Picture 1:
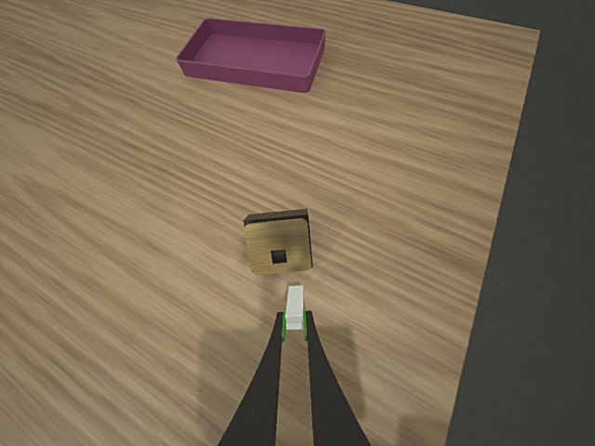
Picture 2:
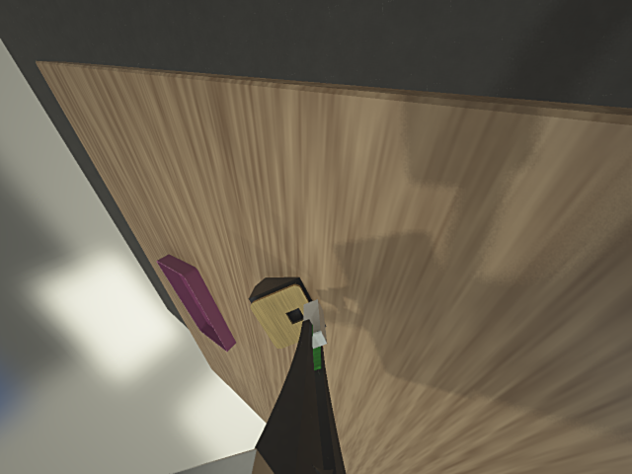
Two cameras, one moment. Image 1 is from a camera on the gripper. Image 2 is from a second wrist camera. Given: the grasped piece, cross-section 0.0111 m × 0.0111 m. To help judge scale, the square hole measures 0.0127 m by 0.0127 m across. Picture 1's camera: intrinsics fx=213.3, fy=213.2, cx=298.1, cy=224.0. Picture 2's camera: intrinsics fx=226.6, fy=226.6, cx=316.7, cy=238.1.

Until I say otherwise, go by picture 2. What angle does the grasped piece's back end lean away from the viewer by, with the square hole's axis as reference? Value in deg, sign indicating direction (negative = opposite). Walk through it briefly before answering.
If it were straight, the grasped piece would be seen about 35° from end-on
It's seen about 36° from end-on
Its back end leans 36 - 35 = 1° away from the viewer, so its tip points toward the viewer
Answer: +1

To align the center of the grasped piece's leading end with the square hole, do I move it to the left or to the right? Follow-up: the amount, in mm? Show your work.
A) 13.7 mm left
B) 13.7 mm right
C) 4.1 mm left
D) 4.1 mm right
Tip at (313, 307), square hole at (295, 316)
Gap along the axis ≈ 18.1 mm
Pushed straight in, it lands at (313, 294)
Its miss has a component of 16.4 px to the right
Scale that way ≈ 1.2 px/mm
Offset = 16.4 / 1.2 = 13.7 mm
Answer: A

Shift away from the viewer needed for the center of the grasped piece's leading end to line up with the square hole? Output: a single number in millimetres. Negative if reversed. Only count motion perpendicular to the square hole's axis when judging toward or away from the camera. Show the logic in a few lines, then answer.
Picture 2: tip at (313, 307), square hole at (295, 316)
Picture 1: tip at (296, 291), square hole at (278, 256)
Let g be the gap along the axis, d the offset away from picture 2's camera, and s the offset to the right in picture 2
s ≈ 13.6 mm
In picture 2 it looks -7.6 mm out along the axis: 0.6 g + 0.8 d - 0.04 s = -7.6
In picture 1 it looks 18.5 mm across the axis (right is positive): -0.97 d - 0.24 s = 18.5
Solving: g = 18.2 mm, d = -22.4 mm
Answer: +22.4

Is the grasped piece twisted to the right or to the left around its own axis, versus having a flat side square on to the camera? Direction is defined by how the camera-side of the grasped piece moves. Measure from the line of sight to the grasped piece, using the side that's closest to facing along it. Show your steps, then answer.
Across its tip, its midline runs from (306, 310) to (320, 305)
Square to the camera, that would run from (306, 308) to (321, 307)
So it's rolled about 19° to the left
Answer: Left
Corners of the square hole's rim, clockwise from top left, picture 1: (270, 250), (285, 249), (287, 262), (272, 264)
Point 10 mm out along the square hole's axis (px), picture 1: (277, 262)
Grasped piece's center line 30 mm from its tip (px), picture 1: (294, 319)
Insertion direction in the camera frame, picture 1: [-0.01, -0.29, 0.96]
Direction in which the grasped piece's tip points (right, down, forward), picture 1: [0.03, -0.32, 0.95]
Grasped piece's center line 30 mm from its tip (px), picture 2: (315, 337)
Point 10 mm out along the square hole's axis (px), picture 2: (294, 324)
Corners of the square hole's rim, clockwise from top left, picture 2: (285, 313), (298, 307), (305, 319), (292, 324)
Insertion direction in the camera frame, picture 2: [0.00, -0.30, 0.95]
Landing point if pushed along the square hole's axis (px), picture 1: (296, 279)

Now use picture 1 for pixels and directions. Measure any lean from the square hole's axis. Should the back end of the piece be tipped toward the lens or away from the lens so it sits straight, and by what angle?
Toward the lens, 2°

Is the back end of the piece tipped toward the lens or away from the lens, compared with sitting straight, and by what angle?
Away from the lens, 2°
